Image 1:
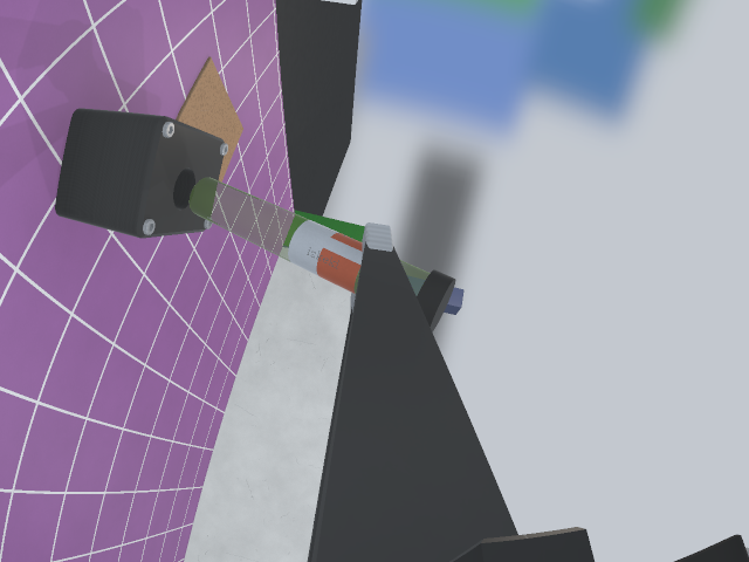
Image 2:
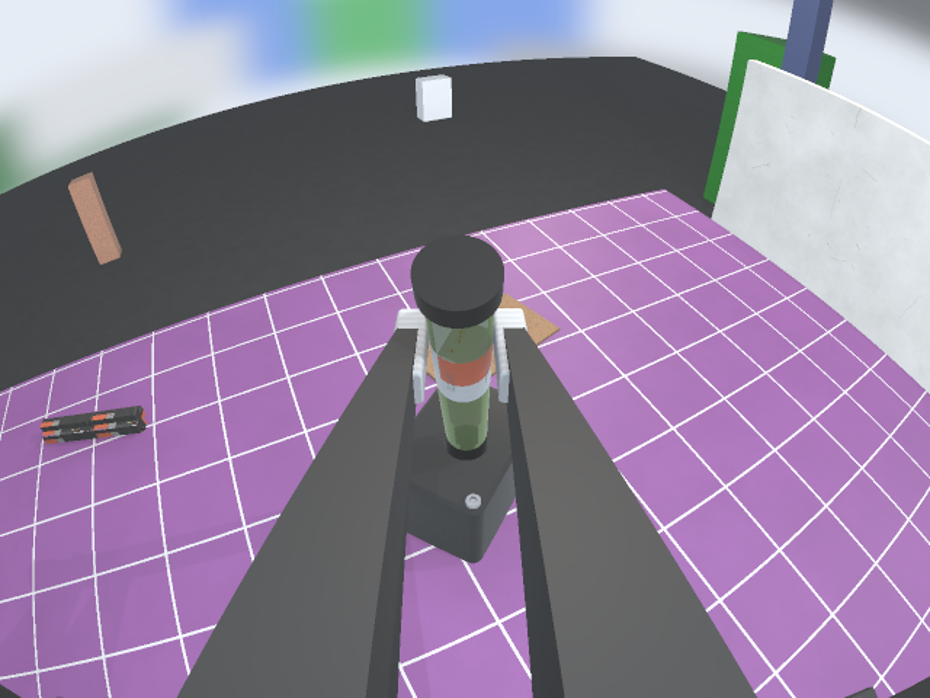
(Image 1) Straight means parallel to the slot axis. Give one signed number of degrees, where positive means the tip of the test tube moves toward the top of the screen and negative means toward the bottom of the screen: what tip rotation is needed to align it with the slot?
-9

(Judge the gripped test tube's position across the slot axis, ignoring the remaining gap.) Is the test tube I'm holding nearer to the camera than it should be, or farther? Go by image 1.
It's nearer than it should be.

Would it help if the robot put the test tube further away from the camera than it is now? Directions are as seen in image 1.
Yes

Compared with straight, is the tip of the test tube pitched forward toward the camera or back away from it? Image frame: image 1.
The tip is pitched back away from the camera.

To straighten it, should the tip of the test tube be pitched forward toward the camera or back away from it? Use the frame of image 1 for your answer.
The tip should be pitched forward toward the camera.

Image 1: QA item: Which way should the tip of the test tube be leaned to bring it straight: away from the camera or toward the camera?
The tip should be leaned 17° toward the camera.

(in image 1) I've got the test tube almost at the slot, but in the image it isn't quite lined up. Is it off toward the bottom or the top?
bottom

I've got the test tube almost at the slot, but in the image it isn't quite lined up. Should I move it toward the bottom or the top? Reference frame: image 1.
top

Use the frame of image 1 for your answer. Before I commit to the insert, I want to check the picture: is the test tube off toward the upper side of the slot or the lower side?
It's off toward the lower side in the picture.
